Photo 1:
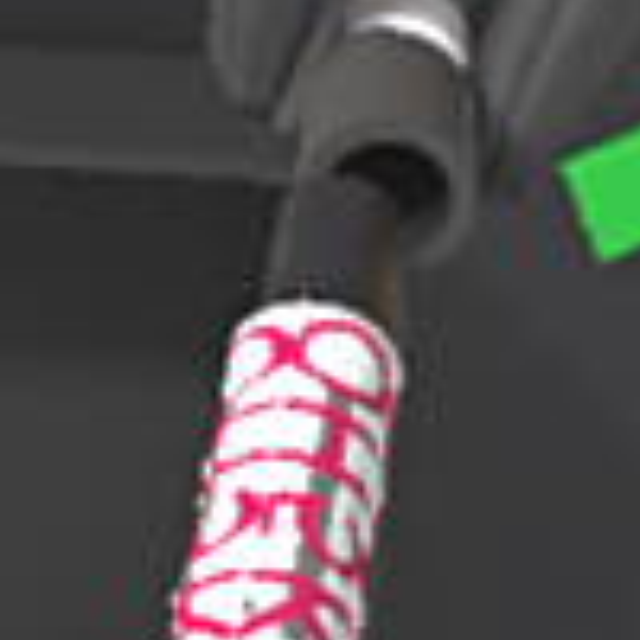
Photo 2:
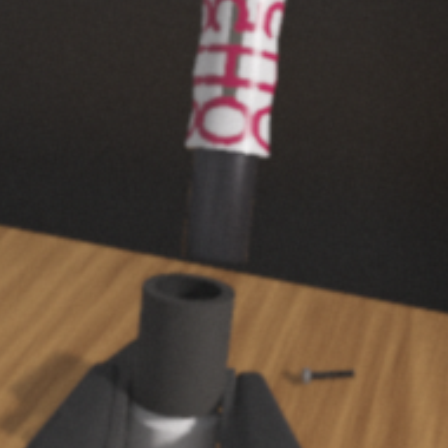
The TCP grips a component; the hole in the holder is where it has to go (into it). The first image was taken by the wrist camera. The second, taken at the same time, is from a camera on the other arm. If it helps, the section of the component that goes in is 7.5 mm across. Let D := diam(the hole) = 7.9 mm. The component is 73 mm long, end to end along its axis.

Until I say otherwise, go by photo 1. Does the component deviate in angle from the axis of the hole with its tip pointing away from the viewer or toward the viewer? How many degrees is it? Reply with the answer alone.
toward, 14°
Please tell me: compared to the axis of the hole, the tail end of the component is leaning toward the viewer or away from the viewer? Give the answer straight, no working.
away
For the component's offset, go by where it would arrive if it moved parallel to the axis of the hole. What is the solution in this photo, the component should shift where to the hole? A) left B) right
B
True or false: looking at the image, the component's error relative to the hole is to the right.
False
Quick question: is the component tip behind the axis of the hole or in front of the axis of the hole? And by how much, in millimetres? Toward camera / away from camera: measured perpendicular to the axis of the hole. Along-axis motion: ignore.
in front, 0.2 mm
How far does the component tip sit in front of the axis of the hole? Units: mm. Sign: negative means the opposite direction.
0.2
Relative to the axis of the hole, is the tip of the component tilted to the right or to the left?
right
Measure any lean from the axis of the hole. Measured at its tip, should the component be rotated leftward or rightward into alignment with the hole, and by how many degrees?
Leftward, 6°
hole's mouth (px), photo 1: [387, 198]
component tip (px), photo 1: [343, 221]
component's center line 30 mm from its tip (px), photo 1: [270, 600]
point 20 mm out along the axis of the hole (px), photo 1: [387, 363]
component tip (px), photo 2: [213, 259]
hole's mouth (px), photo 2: [188, 288]
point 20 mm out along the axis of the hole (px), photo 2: [206, 119]
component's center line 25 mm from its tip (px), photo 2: [238, 46]
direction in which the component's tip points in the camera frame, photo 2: [-0.12, 0.99, -0.09]
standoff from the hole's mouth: 3.5 mm
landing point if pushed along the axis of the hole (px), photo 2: [210, 288]
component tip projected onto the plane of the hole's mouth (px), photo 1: [343, 195]
